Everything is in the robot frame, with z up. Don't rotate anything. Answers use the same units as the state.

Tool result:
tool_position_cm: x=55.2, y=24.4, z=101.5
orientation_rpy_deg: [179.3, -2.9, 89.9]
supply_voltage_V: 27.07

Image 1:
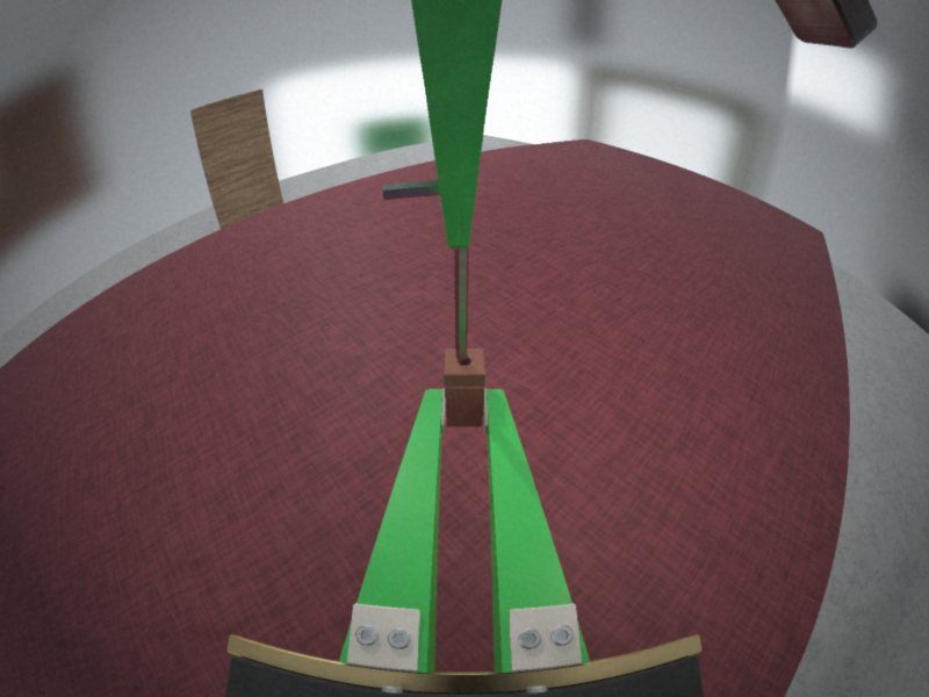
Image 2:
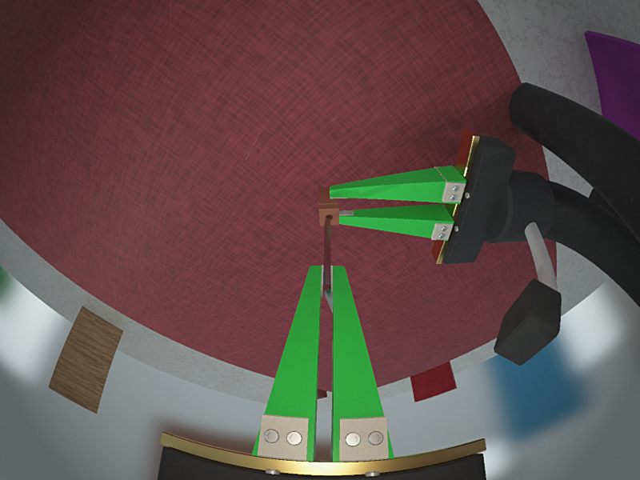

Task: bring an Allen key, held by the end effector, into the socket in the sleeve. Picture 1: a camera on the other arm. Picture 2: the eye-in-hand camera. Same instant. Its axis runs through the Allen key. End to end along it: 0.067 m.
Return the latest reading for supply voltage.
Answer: 27.07 V

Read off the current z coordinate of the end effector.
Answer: 101.5 cm

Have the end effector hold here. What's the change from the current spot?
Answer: x=0.0, y=0.0, z=0.0
